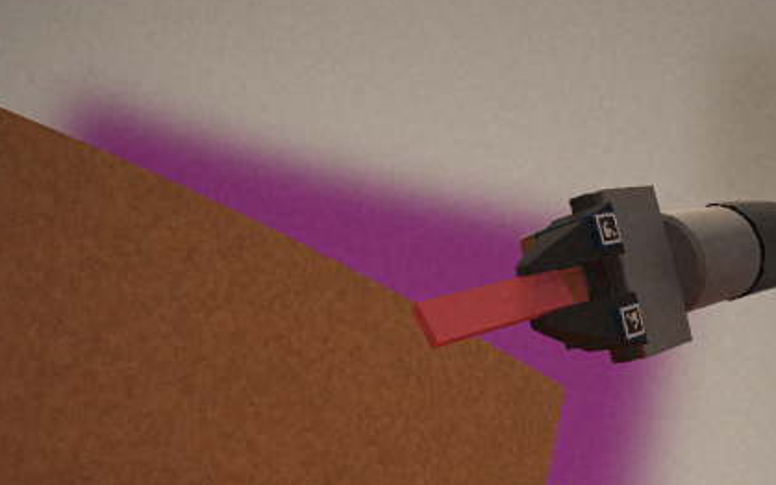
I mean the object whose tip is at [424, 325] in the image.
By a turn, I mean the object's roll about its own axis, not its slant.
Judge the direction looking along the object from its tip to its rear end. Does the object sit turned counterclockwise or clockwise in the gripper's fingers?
Counterclockwise
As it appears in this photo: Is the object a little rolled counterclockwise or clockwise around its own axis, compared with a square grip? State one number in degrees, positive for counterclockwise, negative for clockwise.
19
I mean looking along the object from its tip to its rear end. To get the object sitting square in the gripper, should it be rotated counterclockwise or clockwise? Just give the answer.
Clockwise
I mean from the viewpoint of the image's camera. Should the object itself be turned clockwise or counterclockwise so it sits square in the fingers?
Clockwise
